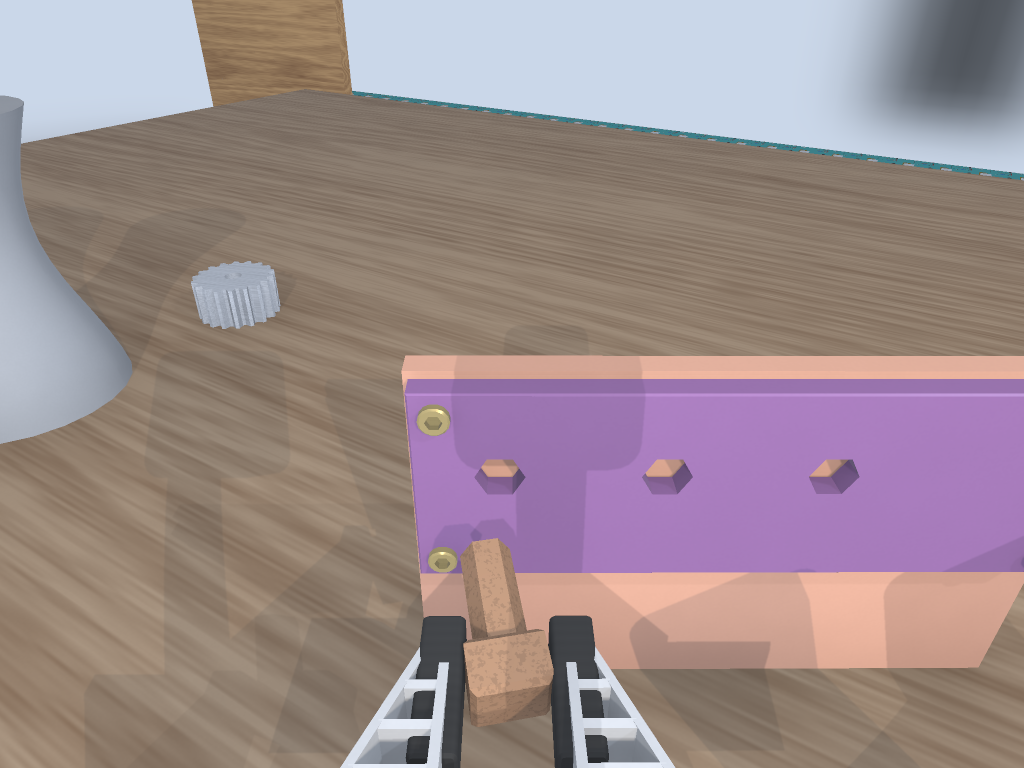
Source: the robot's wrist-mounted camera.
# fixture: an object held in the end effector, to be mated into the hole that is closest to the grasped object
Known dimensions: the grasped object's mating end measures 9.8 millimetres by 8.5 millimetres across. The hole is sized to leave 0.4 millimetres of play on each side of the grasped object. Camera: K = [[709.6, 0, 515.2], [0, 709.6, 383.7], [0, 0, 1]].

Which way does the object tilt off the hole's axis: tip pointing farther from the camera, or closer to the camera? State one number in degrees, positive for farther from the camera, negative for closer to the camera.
-11

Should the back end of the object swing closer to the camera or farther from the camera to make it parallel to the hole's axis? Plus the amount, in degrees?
11 deg closer

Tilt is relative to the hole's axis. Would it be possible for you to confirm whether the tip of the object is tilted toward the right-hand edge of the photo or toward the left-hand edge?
It is tilted toward the left-hand edge.

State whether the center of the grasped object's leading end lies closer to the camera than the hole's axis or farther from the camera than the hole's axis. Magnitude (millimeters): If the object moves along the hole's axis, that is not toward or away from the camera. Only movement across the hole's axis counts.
5.7 mm farther

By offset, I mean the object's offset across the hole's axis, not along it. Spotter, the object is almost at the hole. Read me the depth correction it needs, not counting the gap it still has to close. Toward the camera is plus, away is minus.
+5.7 mm

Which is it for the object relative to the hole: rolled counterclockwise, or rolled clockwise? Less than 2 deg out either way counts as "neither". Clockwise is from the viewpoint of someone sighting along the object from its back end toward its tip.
neither

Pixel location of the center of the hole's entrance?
(499, 477)

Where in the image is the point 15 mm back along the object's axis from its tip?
(497, 623)

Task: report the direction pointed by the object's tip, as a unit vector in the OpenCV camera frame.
[-0.18, -0.67, 0.72]

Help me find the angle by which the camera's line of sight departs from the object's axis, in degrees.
57

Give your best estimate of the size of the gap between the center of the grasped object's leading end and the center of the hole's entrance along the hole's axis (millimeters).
16.1

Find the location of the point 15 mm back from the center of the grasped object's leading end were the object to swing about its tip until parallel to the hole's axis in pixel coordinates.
(482, 614)
